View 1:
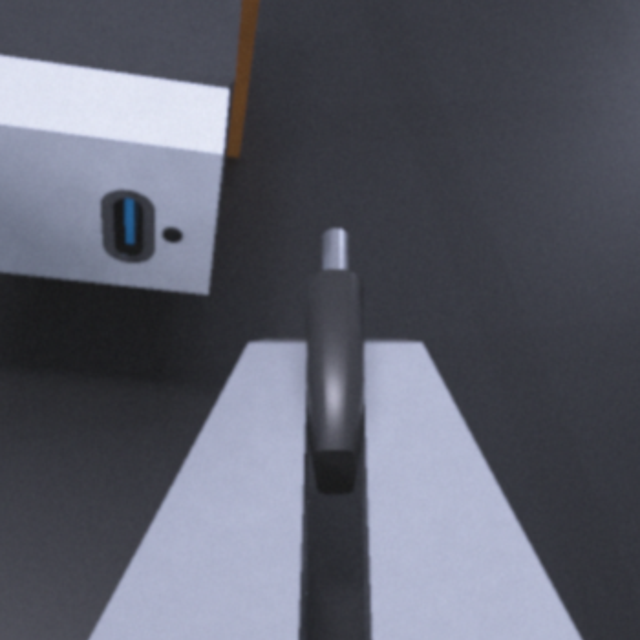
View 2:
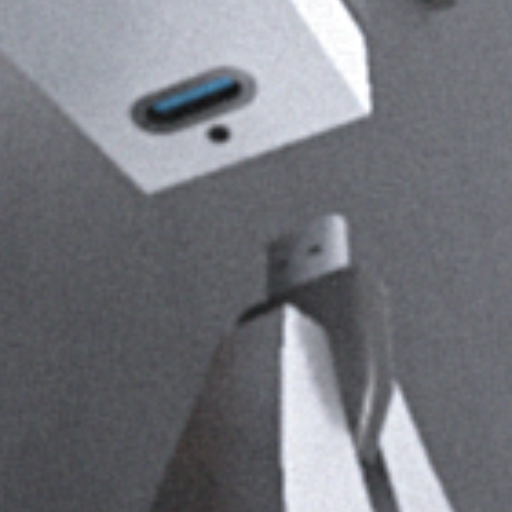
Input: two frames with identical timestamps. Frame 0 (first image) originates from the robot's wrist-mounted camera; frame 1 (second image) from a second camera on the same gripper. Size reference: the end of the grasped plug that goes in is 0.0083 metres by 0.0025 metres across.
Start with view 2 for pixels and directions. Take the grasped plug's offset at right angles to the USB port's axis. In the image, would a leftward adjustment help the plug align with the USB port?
Yes
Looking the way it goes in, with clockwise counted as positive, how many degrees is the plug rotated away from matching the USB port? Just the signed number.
-11
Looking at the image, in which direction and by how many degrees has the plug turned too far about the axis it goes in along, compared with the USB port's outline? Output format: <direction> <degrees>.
counterclockwise 11
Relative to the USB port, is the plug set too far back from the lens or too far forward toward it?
Too far back from the lens, 18.2 mm.
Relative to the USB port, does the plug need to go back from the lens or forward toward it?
Forward toward the lens, 18.2 mm.
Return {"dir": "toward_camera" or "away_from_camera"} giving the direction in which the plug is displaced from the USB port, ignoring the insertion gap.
{"dir": "away_from_camera"}
